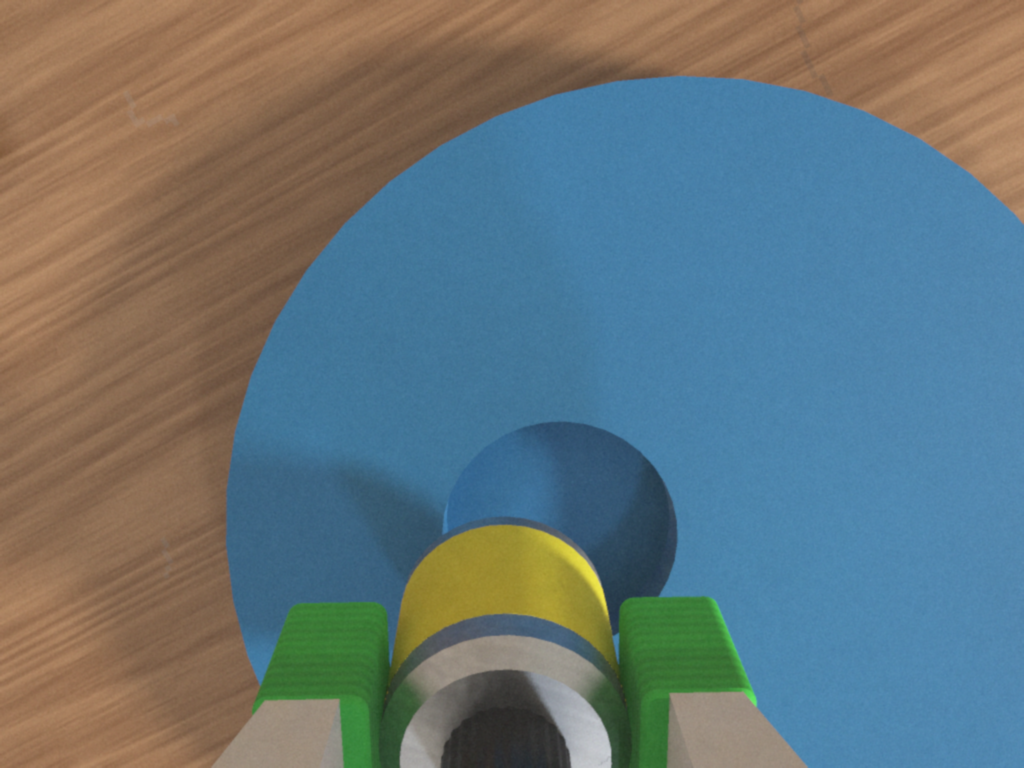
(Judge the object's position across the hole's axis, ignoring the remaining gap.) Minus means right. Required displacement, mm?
-6.5 mm
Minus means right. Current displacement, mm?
6.5 mm
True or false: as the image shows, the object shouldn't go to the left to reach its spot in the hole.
True
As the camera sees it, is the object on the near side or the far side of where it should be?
the far side
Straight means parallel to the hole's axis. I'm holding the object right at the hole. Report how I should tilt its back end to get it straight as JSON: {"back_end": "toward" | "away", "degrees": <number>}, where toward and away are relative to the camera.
{"back_end": "toward", "degrees": 8}
